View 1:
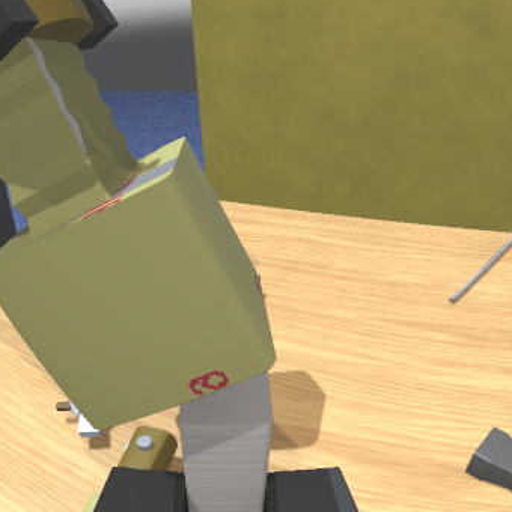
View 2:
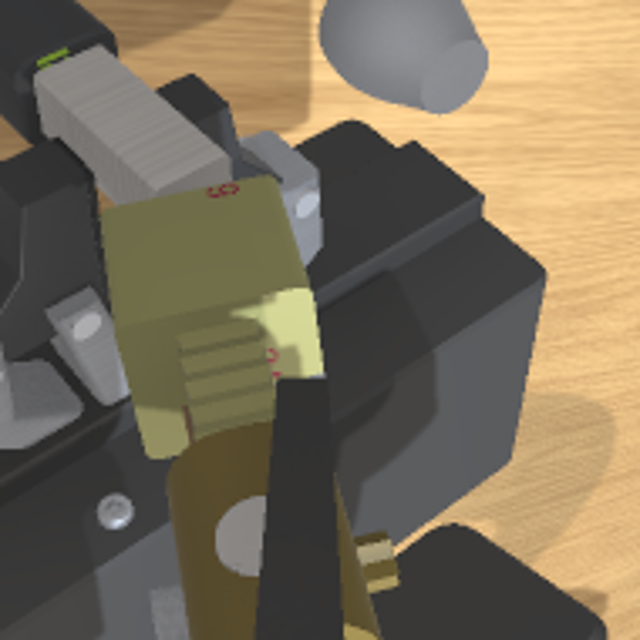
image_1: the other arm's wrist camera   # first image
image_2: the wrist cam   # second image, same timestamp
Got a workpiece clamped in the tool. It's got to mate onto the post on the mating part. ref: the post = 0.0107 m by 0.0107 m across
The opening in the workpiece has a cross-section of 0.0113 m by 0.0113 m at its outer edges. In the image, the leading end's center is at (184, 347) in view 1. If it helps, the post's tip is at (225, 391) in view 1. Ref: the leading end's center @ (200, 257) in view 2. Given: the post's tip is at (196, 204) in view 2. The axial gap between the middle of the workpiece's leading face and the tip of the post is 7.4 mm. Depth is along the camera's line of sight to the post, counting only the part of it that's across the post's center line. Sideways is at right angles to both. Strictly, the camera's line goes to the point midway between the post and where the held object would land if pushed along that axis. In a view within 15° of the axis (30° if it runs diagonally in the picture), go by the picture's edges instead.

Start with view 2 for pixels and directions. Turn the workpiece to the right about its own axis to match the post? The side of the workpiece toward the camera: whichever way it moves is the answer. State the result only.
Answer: yes

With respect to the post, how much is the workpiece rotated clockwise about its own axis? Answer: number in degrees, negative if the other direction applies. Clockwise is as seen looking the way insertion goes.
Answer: -3

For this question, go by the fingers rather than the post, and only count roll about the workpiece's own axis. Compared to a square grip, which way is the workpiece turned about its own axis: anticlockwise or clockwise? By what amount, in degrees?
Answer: 6° anticlockwise
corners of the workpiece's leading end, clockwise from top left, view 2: (97, 208), (275, 170), (295, 301), (130, 337)

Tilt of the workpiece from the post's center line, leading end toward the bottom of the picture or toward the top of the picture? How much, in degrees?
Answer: 21° up

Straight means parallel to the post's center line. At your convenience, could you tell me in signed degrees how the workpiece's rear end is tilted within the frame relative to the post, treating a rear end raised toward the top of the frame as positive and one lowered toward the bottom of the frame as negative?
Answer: -21°
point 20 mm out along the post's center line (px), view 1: (225, 250)

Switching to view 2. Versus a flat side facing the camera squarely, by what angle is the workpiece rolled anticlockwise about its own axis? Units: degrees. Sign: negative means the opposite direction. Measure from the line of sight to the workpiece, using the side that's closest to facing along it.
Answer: -1
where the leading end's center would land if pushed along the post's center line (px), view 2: (164, 222)
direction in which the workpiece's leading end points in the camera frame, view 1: [0.45, 0.88, 0.18]

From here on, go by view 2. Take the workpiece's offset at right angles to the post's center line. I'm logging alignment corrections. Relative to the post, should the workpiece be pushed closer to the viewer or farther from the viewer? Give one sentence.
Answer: It should be pushed farther from the viewer.
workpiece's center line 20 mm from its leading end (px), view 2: (227, 378)
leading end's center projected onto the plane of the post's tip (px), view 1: (187, 392)

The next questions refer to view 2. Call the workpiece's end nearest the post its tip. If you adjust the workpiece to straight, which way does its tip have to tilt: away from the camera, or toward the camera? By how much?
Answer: Toward the camera, 18 degrees

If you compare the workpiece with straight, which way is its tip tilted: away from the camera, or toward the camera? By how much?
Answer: Away from the camera, 18 degrees
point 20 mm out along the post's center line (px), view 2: (298, 299)
